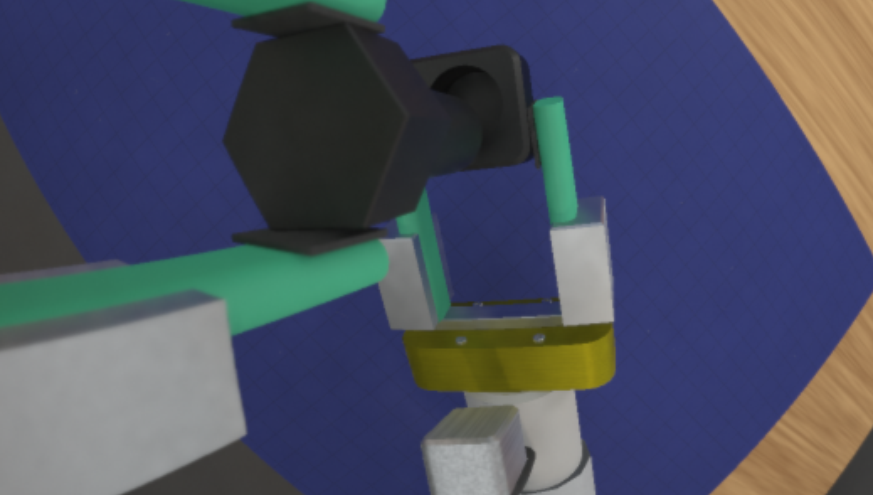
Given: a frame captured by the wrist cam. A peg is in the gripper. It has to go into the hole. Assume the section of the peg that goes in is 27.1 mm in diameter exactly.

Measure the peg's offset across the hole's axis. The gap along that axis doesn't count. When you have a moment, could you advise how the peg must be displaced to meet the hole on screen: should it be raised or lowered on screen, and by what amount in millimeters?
Raised, 11.3 mm
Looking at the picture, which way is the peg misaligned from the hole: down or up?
Down
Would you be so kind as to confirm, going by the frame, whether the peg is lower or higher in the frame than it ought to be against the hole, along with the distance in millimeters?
Lower, 11.3 mm
